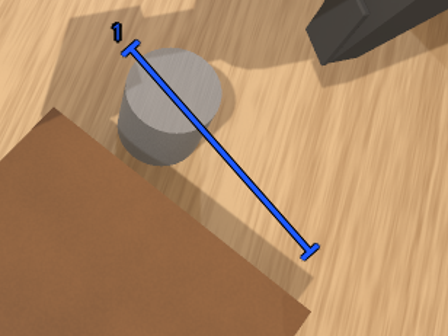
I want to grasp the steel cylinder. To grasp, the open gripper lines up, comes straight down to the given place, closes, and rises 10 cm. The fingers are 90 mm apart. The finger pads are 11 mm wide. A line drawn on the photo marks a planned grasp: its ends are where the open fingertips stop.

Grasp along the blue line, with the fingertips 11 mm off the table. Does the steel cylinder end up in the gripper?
Yes
